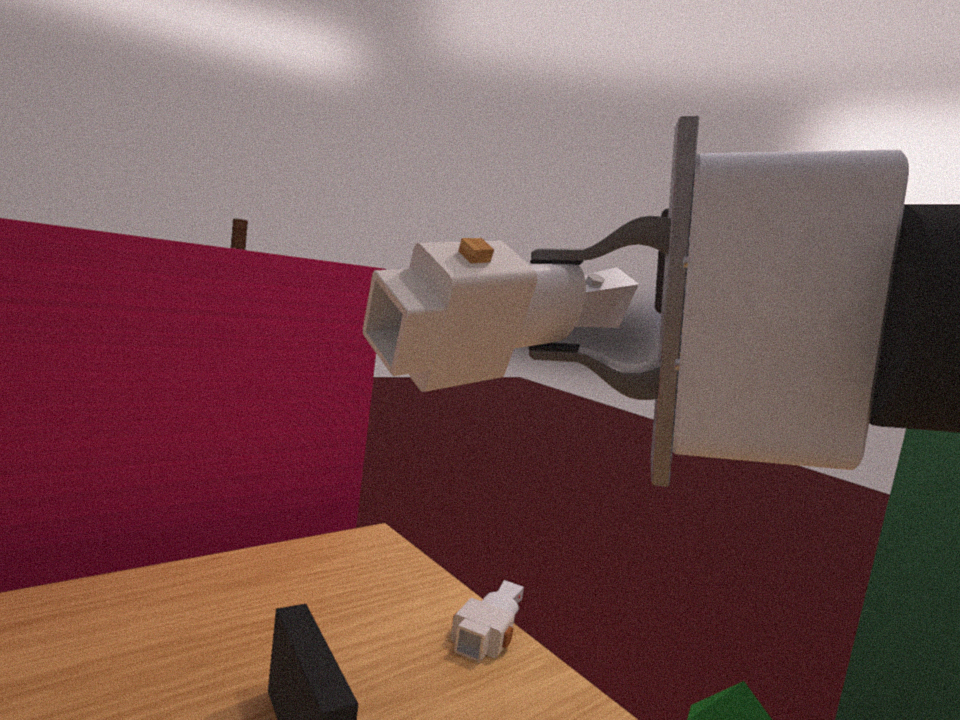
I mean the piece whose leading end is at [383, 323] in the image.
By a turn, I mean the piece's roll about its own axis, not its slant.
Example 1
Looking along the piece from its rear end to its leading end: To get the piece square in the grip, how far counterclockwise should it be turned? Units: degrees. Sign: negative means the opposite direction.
-26
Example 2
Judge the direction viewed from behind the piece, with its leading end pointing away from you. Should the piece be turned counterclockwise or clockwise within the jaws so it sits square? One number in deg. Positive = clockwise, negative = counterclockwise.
26
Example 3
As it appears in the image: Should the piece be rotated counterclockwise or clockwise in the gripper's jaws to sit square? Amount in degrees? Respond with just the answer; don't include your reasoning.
Counterclockwise, 26°
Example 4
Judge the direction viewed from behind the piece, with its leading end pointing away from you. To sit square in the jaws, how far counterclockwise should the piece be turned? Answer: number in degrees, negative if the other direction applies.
-26
